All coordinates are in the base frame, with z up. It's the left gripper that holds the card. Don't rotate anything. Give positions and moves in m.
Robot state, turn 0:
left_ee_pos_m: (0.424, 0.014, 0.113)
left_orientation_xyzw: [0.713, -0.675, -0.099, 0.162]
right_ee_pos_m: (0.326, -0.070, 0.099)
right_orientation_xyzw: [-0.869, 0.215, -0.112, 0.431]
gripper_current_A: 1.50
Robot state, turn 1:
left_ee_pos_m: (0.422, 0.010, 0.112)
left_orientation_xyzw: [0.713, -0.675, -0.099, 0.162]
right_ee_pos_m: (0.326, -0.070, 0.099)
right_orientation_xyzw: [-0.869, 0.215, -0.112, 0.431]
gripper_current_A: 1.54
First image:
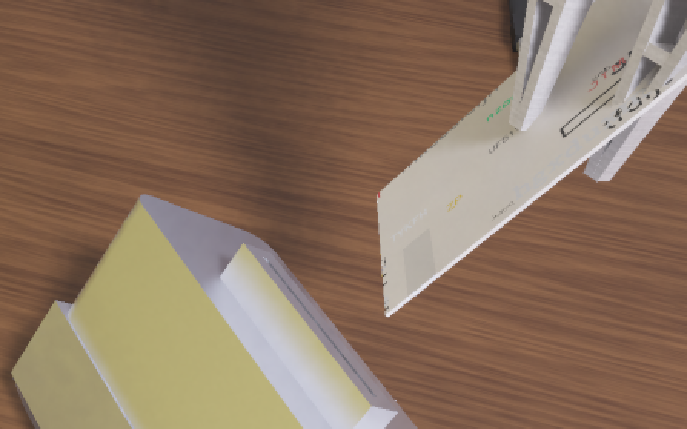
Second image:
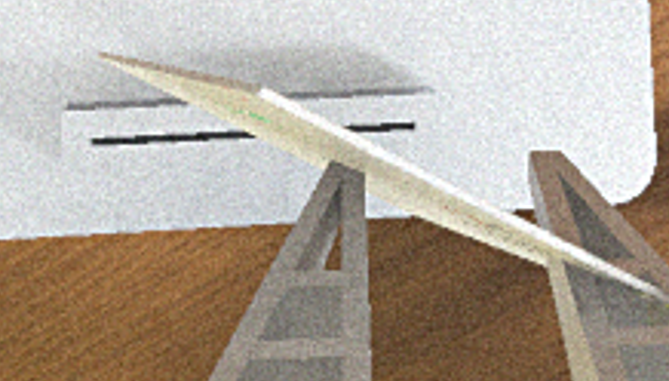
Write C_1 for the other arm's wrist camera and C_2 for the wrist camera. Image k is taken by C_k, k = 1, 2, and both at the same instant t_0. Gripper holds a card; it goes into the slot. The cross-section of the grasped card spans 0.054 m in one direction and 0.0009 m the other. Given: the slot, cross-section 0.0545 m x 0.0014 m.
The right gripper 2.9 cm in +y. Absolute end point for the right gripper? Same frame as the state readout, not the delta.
(0.326, -0.041, 0.099)
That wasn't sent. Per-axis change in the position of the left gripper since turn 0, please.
(-0.002, -0.004, -0.001)
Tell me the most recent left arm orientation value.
[0.713, -0.675, -0.099, 0.162]
